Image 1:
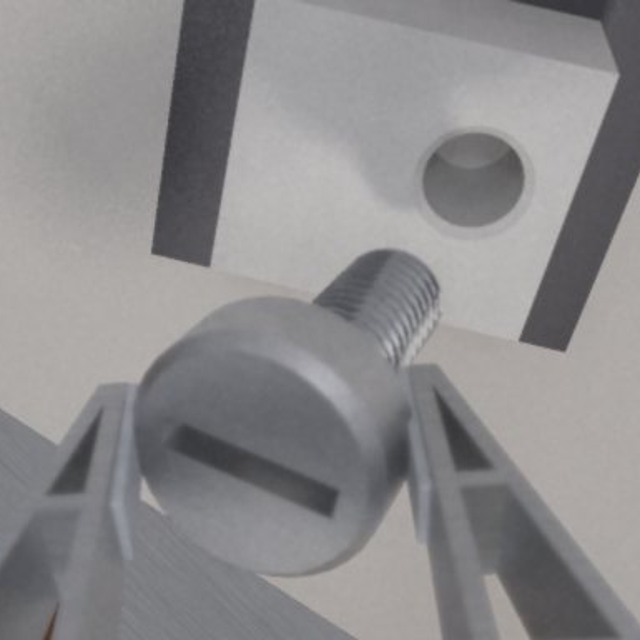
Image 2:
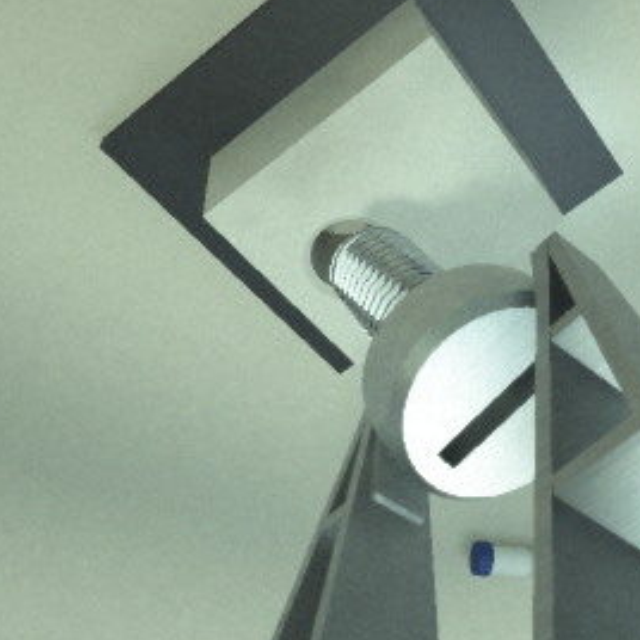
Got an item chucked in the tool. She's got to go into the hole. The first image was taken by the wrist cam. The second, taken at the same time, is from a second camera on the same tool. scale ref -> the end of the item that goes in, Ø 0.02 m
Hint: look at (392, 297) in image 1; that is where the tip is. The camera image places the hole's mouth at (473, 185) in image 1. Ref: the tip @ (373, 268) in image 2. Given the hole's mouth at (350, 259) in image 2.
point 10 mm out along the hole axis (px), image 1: (473, 205)
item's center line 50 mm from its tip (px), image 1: (287, 420)
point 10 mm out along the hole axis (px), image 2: (353, 278)
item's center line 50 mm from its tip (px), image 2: (467, 368)
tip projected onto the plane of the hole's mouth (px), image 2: (360, 202)
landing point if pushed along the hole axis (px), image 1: (401, 219)
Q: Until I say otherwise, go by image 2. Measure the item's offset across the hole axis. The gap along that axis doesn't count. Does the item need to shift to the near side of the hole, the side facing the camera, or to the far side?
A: far
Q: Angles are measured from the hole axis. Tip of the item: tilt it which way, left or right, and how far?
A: 15° to the right
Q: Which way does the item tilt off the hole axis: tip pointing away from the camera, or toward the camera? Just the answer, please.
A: away
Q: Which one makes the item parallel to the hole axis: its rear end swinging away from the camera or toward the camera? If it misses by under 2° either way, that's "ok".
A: away
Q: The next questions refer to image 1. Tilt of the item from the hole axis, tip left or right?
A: right
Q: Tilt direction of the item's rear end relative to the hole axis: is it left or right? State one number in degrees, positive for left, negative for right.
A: 14
